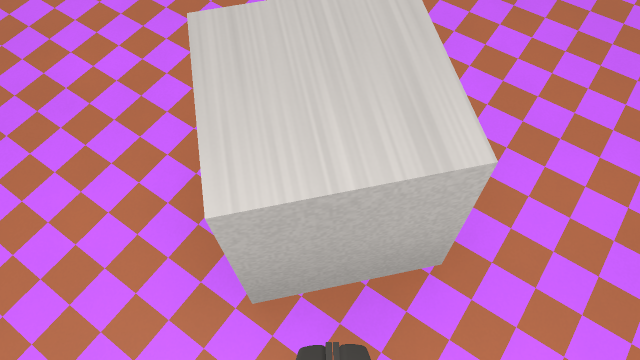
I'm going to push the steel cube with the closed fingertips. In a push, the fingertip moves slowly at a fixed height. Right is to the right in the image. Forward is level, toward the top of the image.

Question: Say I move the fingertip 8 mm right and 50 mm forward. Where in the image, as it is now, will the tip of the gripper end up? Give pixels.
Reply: (359, 174)

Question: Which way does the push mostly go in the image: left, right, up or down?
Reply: up

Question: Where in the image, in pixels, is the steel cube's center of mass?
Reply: (326, 151)

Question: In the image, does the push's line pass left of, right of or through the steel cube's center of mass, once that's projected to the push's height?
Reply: Right of it

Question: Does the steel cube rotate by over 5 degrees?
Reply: Yes
